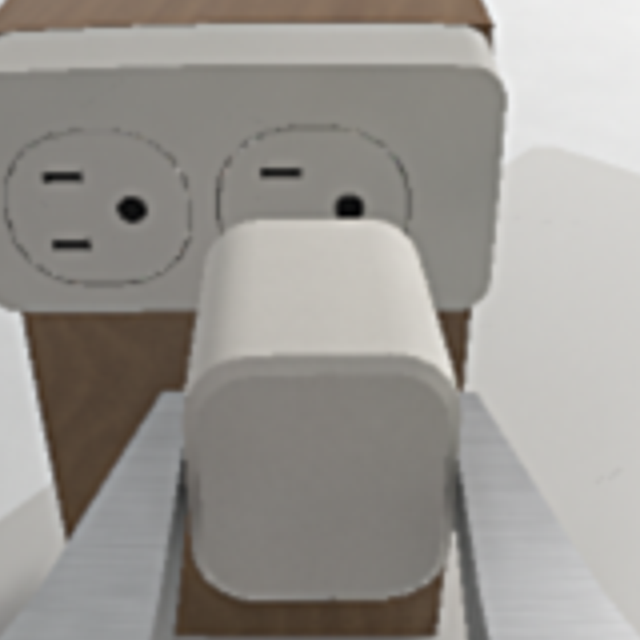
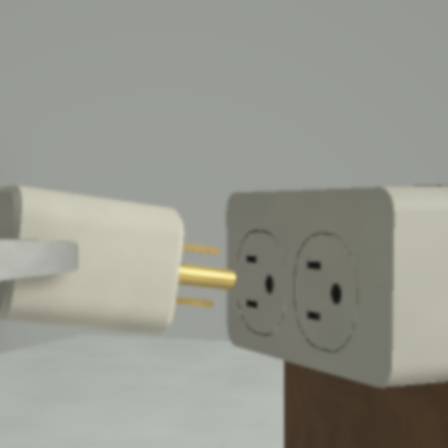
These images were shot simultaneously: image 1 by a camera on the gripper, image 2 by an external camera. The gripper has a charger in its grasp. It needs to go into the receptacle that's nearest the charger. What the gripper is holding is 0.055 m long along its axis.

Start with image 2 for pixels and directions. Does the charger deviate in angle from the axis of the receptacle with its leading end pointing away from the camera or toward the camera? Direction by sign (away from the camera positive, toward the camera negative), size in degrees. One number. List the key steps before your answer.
Leading end at (220, 278)
30 mm back along its center line: (102, 264)
If it were straight, that would be at (100, 284)
The difference has a component of 1.9 px toward the camera
At about 1.34 px/mm, that's 1.9 / 1.34 = 1.4 mm
Its tail end leans asin(1.4 / 30) = 3° that way, so its leading end points away from the camera
So: 3
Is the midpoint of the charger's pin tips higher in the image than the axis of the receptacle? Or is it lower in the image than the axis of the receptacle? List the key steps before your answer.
Leading end at (220, 278), receptacle at (323, 292)
Gap along the axis ≈ 27.6 mm
Pushed straight in, it lands at (323, 273)
Its miss has a component of 18.2 px up in the image
Scale that way ≈ 4.06 px/mm
Offset = 18.2 / 4.06 = 4.5 mm
So: Higher
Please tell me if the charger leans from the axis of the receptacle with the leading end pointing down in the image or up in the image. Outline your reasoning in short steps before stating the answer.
Leading end at (220, 278)
30 mm back along its center line: (102, 264)
If it were straight, that would be at (100, 284)
The difference has a component of 19.7 px up in the image
At about 4.44 px/mm, that's 19.7 / 4.44 = 4.4 mm
Its tail end leans asin(4.4 / 30) = 8° that way, so its leading end points down in the image
So: Down
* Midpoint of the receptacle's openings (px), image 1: (312, 208)
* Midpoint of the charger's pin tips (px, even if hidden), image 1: (308, 272)
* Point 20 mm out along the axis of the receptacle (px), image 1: (312, 271)
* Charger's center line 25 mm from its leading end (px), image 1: (314, 353)
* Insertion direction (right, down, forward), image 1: [0.00, -0.61, 0.79]
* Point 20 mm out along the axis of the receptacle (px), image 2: (250, 296)
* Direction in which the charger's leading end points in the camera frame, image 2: [0.91, 0.08, 0.40]
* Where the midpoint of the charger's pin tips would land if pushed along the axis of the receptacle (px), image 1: (310, 183)
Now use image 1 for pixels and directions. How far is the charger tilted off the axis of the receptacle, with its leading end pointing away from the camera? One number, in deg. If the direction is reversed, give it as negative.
9
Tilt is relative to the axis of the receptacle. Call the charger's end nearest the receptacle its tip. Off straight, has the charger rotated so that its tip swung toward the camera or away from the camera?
Away from the camera
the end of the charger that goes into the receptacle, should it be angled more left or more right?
right
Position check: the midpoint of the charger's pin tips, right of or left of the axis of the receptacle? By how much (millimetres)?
Left, 0.5 mm
